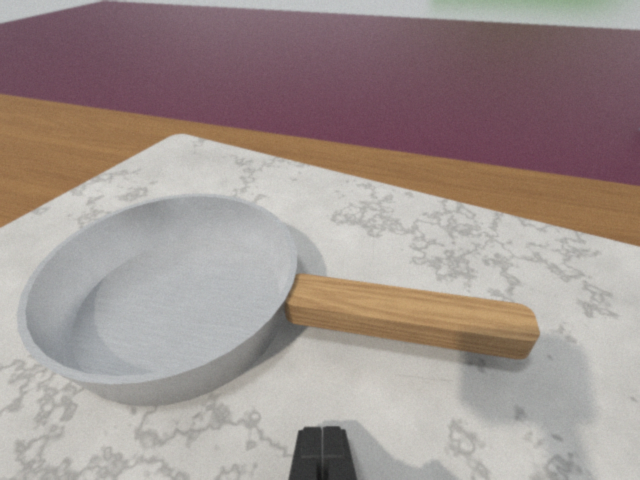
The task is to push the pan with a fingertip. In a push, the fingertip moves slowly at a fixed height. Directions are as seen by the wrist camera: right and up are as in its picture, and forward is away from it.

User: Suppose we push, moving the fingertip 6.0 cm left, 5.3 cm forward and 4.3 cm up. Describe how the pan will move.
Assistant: It slides along with almost no turn.

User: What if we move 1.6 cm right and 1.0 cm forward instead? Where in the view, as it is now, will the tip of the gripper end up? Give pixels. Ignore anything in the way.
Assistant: (359, 438)

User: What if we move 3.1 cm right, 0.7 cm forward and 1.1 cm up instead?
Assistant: (396, 416)

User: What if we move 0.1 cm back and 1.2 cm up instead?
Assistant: (322, 421)
